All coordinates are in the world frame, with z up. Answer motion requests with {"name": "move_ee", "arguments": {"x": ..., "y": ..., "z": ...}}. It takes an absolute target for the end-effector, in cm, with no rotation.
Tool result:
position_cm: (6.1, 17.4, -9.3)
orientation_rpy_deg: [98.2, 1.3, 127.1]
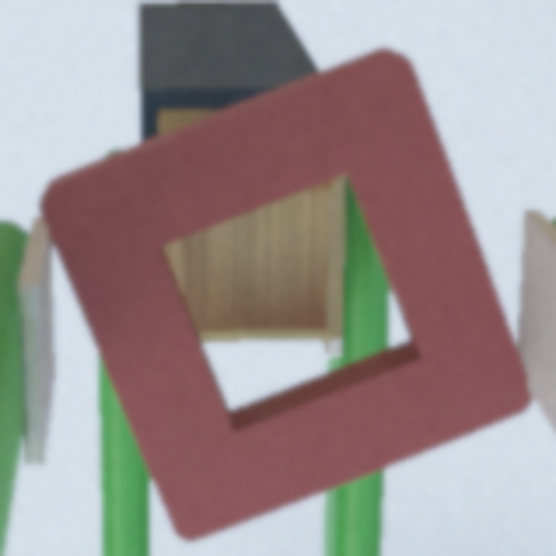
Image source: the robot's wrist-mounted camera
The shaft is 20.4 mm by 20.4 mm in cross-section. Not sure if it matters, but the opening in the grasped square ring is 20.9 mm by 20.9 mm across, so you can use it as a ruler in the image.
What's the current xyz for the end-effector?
(6.1, 17.4, -9.3)

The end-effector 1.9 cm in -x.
{"name": "move_ee", "arguments": {"x": 4.2, "y": 17.4, "z": -9.3}}
